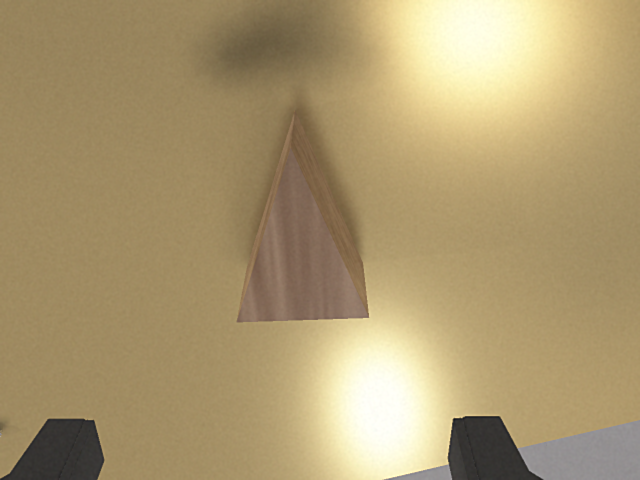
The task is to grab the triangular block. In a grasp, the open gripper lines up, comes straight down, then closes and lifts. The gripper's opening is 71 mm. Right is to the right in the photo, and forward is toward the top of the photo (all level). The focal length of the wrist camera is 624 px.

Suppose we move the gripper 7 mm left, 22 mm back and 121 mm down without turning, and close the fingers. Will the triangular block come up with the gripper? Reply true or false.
true
